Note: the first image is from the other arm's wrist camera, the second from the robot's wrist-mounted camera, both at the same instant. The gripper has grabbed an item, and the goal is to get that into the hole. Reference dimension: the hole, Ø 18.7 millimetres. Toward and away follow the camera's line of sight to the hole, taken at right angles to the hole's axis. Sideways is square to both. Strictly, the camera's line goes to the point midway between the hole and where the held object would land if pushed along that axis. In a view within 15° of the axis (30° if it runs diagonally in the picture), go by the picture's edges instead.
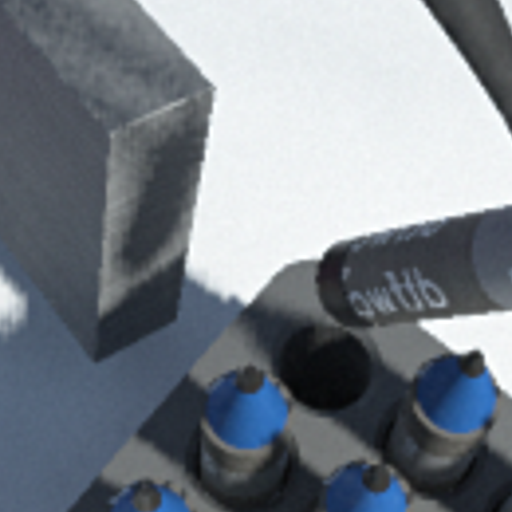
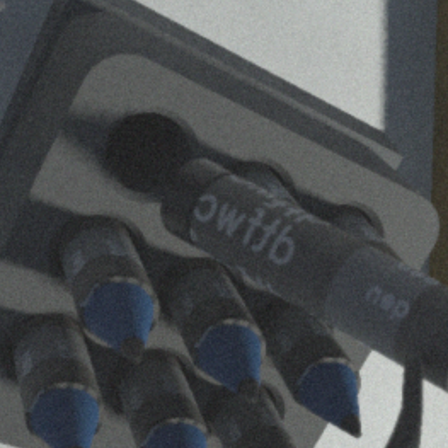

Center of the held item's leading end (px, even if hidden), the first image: x=351, y=284
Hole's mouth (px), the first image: x=325, y=364
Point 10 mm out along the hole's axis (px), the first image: x=329, y=345
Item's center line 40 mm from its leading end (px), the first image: x=502, y=259
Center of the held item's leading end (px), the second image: x=187, y=195
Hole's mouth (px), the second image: x=149, y=156
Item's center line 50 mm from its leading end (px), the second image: x=387, y=305
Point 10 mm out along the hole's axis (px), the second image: x=158, y=170
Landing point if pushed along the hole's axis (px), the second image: x=155, y=143
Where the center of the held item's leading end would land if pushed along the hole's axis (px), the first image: x=335, y=352
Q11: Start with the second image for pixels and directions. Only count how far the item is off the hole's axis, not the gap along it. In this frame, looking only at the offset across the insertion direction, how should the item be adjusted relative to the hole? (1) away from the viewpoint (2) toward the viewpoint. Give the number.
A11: 1
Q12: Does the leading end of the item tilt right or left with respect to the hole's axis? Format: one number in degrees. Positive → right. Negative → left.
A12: -24
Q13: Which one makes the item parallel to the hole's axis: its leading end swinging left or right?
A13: Right
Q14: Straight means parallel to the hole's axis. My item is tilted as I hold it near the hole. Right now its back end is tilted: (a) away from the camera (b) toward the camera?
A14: a
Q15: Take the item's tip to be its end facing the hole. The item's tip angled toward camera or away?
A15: toward
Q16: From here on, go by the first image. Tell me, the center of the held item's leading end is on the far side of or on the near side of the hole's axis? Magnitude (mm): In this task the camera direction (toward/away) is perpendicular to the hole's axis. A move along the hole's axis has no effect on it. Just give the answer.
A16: Far side, 3 mm
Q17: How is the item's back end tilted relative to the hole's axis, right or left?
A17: Right
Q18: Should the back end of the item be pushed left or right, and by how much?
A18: Left, 33°
